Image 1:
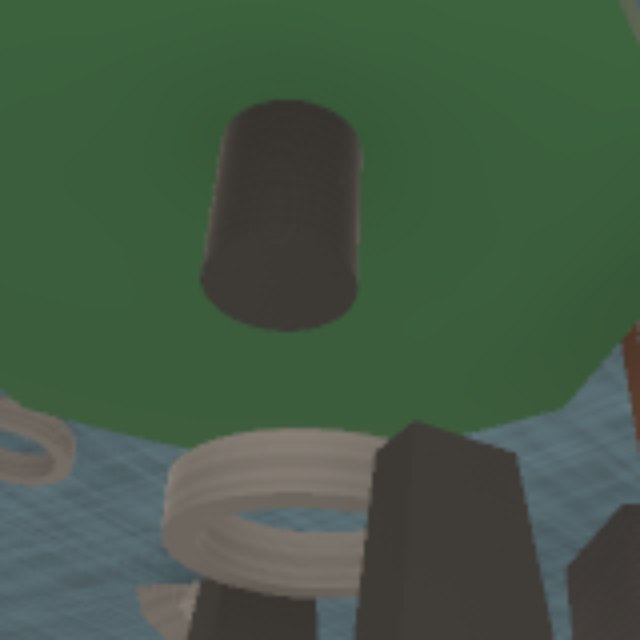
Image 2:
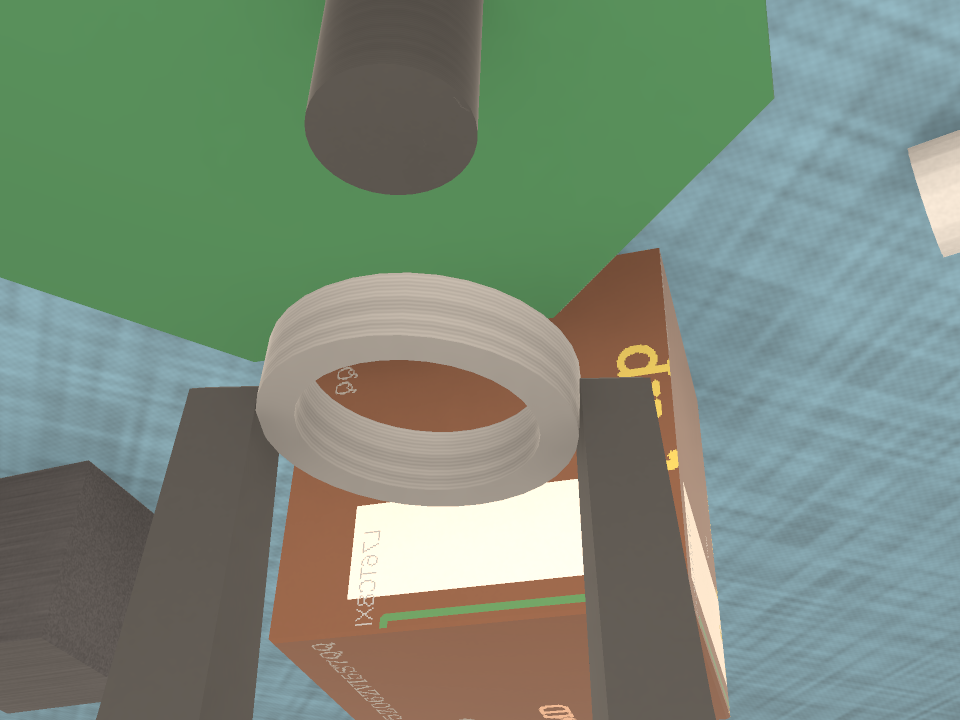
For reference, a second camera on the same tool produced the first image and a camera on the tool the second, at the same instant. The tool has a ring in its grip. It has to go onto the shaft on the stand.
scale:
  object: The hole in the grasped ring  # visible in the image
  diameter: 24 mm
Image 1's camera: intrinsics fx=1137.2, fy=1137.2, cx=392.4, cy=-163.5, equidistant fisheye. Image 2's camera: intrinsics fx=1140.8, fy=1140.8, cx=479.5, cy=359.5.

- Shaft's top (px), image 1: (278, 286)
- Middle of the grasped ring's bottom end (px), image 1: (315, 492)
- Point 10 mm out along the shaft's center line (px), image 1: (273, 350)
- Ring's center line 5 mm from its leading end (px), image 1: (313, 533)
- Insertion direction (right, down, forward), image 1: [0.00, -0.49, 0.87]
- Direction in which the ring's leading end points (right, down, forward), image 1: [0.00, -0.54, 0.84]
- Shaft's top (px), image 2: (391, 133)
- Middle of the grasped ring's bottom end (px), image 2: (424, 369)
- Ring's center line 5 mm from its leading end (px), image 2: (419, 411)
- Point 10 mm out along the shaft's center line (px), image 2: (384, 195)
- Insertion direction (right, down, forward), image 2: [0.03, -0.80, 0.60]
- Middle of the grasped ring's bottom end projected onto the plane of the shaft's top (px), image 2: (439, 157)
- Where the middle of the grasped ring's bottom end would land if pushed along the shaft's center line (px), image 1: (326, 275)

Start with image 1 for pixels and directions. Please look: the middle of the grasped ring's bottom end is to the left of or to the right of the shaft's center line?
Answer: Right

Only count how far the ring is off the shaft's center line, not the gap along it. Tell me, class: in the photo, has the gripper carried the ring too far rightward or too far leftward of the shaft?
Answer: It has carried it too far rightward.

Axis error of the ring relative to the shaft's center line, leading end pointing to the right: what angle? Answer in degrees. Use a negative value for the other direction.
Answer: -0.4

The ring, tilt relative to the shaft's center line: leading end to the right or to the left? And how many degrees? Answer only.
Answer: Left, 0.4 deg

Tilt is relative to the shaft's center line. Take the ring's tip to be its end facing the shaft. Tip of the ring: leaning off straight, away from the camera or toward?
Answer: Toward

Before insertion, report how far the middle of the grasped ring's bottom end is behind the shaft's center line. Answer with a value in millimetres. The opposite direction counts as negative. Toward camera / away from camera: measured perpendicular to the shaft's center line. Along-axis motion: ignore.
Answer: -3.0

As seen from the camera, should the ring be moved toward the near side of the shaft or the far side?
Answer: far

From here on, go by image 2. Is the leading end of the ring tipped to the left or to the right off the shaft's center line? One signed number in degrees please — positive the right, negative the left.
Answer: 2.2

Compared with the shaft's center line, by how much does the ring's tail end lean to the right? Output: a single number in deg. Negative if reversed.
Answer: -2.2
